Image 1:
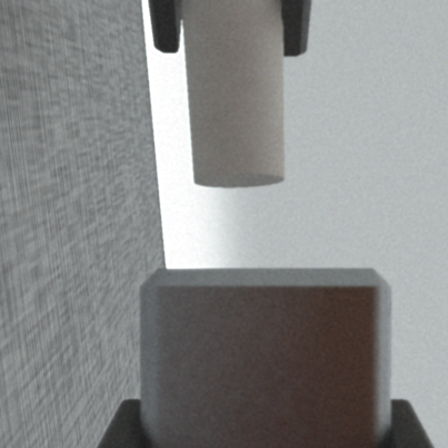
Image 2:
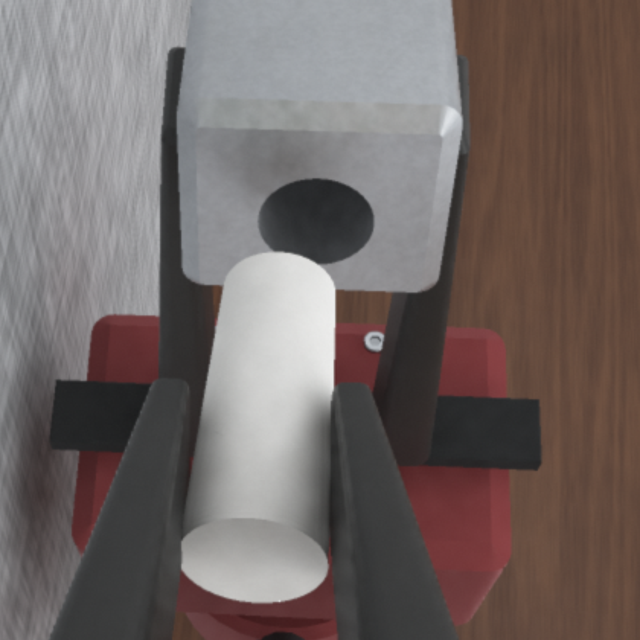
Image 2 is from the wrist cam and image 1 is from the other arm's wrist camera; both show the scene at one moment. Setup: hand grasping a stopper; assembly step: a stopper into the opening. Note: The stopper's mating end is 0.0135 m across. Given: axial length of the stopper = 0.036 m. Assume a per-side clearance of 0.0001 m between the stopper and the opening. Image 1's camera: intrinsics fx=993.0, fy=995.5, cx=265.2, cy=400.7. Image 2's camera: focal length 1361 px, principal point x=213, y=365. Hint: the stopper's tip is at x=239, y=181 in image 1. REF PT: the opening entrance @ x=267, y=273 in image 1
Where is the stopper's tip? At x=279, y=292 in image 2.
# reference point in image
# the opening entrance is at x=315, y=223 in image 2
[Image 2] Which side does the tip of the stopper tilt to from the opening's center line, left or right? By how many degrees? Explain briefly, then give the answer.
Tip at x=279, y=292
30 mm back along its center line: x=257, y=512
If it were straight, that would be at x=269, y=512
The difference has a component of 12.3 px left
At about 10.3 px/mm, that's 12.3 / 10.3 = 1.2 mm
Its back end leans asin(1.2 / 30) = 2° that way, so its tip points right
So: 2° right

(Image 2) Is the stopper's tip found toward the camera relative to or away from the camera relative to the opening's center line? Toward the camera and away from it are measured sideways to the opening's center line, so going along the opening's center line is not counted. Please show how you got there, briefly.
Image 2: tip at x=279, y=292, opening at x=315, y=223
Image 1: tip at x=239, y=181, opening at x=267, y=273
Let g be the gap along the axis, d the offset away from image 2's camera, and s the offset to the right in image 2
s ≈ -3.9 mm
In image 2 it looks 7.8 mm out along the axis: 0.67 g + 0.74 d + 0.01 s = 7.8
In image 1 it looks 12.5 mm out along the axis: 1.0 g + 0.06 d = 12.5
Solving: g = 12.5 mm, d = -0.8 mm
So: toward

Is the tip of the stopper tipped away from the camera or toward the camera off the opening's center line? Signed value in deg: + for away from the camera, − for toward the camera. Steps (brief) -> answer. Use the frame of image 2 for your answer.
If it were straight, the stopper would be seen about 45° from end-on
It's seen about 45° from end-on
Its back end leans 45 - 45 = 0°
So: 0
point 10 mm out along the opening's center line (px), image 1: x=267, y=199
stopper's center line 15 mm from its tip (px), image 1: x=234, y=69
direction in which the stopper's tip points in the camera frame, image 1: [0.04, 1.00, 0.07]
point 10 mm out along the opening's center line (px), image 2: x=314, y=282
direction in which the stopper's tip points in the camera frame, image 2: [0.10, -0.75, 0.66]
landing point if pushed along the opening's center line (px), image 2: x=282, y=216
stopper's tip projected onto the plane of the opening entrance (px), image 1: x=239, y=273

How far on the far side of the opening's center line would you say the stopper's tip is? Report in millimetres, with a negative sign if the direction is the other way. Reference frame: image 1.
0.8
